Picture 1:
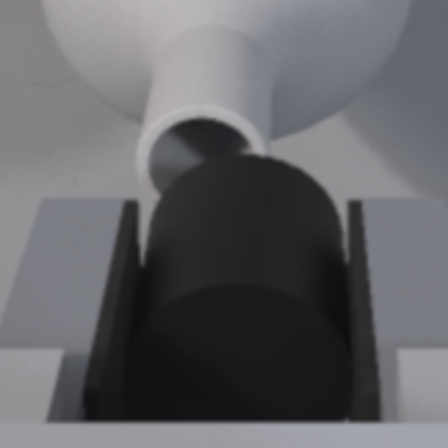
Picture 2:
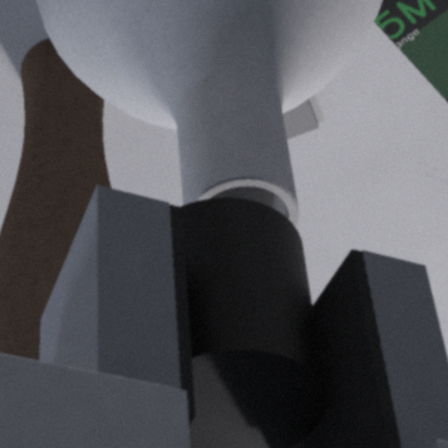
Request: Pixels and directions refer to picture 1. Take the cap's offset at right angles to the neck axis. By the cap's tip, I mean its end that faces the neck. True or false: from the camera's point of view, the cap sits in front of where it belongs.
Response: False

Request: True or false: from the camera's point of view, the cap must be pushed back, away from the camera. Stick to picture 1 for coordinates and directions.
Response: False

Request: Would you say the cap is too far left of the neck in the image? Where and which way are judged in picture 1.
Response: No

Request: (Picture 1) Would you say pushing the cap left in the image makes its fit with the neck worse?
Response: No

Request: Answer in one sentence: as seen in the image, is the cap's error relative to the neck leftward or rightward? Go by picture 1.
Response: Its error is rightward.
